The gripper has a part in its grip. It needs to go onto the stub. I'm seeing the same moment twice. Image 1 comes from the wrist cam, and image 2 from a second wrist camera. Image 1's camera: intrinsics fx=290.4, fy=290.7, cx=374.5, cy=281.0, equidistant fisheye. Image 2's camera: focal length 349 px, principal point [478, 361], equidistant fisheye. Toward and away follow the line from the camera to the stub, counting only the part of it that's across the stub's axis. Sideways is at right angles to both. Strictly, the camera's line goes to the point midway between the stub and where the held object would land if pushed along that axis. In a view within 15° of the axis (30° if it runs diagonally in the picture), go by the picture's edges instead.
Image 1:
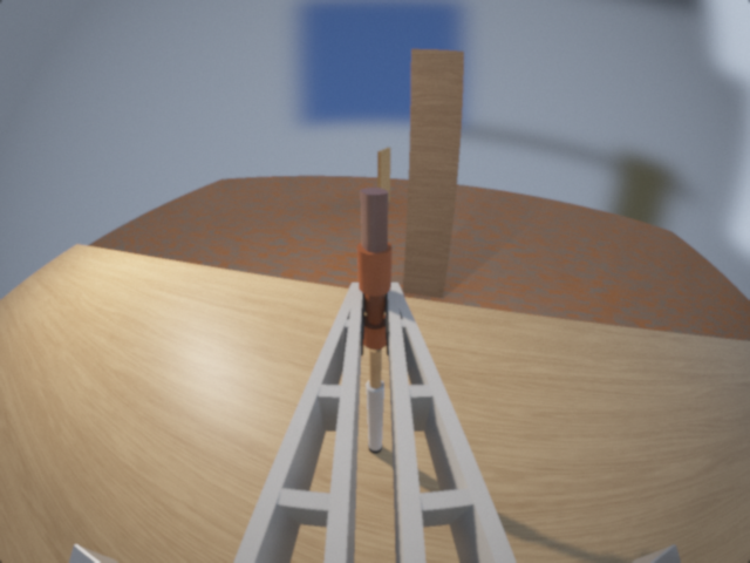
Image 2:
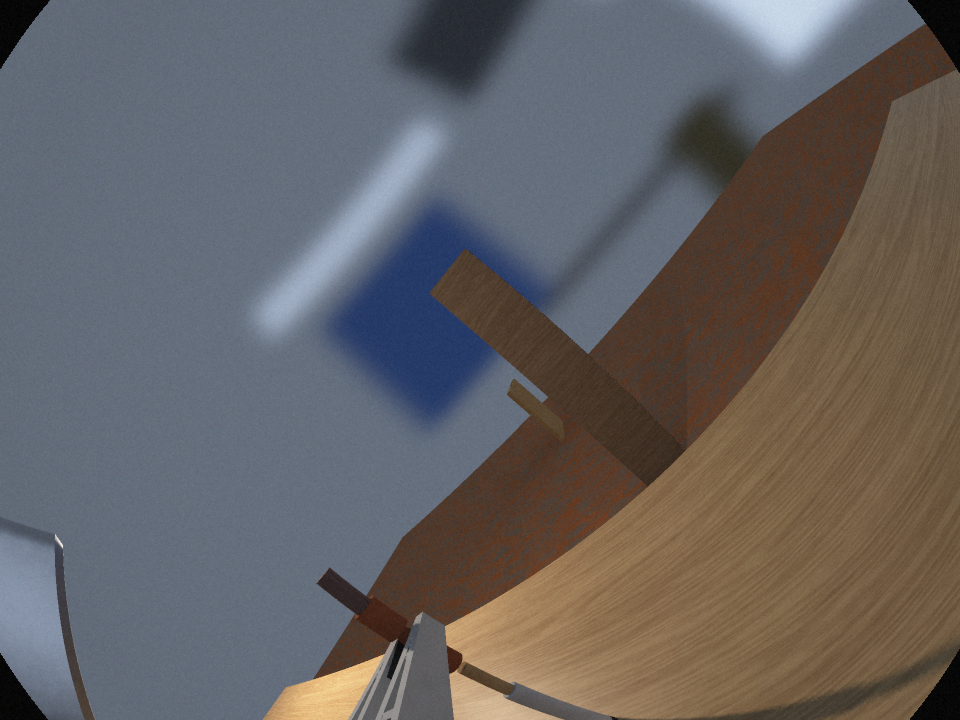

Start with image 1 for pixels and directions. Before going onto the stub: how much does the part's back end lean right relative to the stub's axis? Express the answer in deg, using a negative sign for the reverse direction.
0
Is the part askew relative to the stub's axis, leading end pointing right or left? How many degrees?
0°
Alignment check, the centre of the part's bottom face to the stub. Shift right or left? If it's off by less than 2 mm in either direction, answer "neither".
neither
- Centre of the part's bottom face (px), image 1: [375, 341]
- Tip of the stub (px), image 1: [375, 347]
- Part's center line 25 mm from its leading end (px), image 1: [374, 289]
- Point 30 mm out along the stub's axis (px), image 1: [375, 285]
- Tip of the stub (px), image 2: [461, 667]
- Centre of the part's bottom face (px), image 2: [454, 663]
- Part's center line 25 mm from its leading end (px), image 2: [400, 631]
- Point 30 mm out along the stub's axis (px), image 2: [397, 629]
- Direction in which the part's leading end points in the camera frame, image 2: [0.76, 0.65, -0.02]
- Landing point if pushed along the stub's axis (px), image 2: [461, 667]
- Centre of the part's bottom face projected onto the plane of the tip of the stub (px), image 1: [375, 347]
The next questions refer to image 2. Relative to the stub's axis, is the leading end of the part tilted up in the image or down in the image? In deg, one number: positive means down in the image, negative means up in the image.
0
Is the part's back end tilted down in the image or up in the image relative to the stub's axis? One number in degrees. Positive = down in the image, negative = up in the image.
0
